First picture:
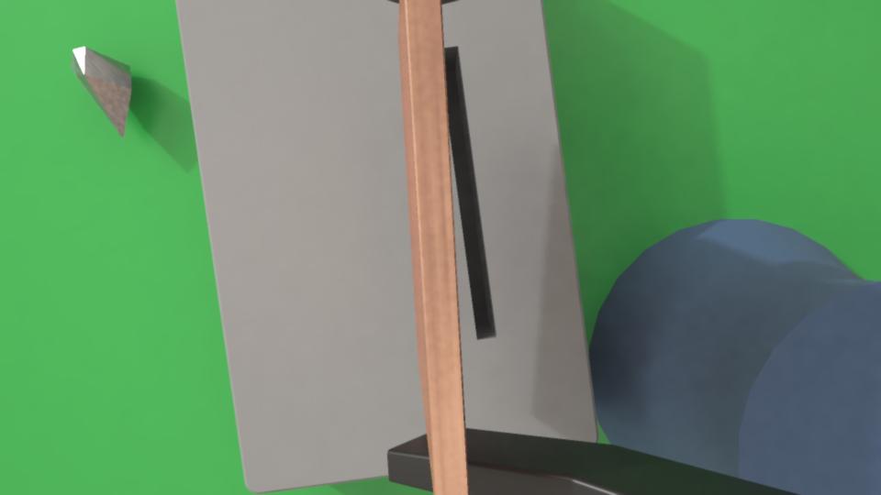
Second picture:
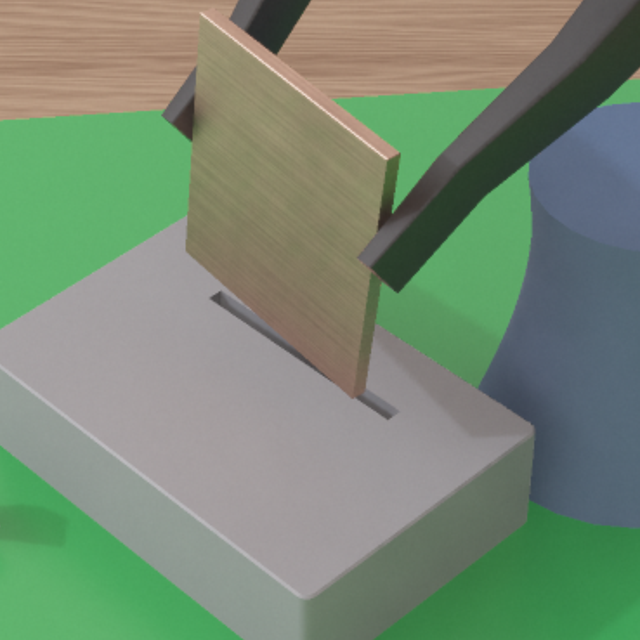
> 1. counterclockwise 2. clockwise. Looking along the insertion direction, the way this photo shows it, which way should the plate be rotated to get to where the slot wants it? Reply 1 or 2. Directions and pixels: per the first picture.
1
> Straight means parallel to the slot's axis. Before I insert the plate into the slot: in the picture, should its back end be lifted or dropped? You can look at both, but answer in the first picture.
Lifted
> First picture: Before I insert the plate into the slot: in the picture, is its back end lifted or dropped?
Dropped
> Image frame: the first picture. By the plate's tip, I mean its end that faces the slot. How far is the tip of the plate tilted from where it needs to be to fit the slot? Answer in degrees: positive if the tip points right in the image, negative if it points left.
-3°
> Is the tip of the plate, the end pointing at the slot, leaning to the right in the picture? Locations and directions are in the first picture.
No
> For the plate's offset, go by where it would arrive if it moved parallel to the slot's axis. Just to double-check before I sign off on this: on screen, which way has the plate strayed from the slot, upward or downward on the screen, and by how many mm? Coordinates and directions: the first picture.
Downward, 2.1 mm
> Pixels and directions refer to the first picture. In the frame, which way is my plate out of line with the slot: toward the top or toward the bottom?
bottom
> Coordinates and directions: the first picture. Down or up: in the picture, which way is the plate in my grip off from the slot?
down
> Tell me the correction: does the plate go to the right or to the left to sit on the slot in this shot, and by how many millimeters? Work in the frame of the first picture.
To the right, 10.2 millimeters
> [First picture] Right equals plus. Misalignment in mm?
-10.2 mm
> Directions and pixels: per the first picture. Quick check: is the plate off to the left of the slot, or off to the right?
It's off to the left.
